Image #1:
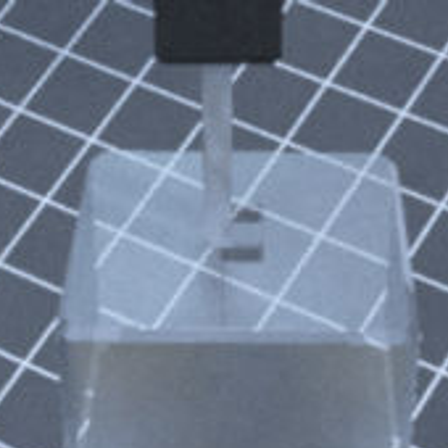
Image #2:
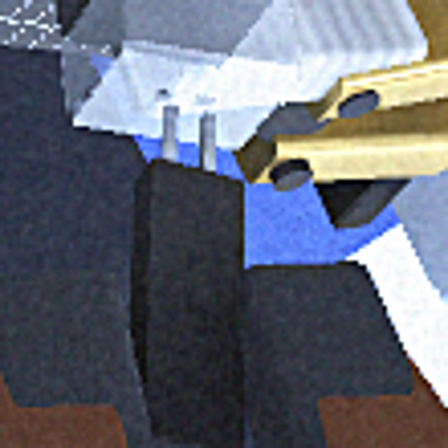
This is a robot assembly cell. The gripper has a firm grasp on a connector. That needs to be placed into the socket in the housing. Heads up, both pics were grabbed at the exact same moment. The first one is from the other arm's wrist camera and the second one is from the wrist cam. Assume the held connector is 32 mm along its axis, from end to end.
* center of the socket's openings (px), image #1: (240,231)
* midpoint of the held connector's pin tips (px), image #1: (216,229)
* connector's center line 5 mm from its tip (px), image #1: (216,97)
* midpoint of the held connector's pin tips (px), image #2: (189,111)
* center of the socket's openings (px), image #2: (183,100)
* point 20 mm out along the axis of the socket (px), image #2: (215,312)
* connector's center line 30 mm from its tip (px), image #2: (183,436)
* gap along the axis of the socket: 0 mm
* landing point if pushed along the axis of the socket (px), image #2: (188,107)
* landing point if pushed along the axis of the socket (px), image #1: (217,241)
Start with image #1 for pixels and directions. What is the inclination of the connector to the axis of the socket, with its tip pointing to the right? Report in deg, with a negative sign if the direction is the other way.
0
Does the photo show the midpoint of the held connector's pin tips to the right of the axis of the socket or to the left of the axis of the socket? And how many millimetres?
left, 1 mm
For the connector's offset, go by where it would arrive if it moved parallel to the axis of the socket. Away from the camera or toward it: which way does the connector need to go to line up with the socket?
away
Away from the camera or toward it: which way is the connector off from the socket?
toward
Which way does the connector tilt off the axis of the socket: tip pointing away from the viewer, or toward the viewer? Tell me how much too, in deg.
toward, 9 degrees
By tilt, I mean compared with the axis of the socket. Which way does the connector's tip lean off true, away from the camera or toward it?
Toward
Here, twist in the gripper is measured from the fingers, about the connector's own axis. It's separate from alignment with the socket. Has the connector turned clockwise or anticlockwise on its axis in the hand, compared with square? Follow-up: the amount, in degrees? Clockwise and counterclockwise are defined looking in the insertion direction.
clockwise, 17 degrees
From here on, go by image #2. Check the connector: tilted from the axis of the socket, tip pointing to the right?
yes
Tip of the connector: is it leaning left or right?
Right.
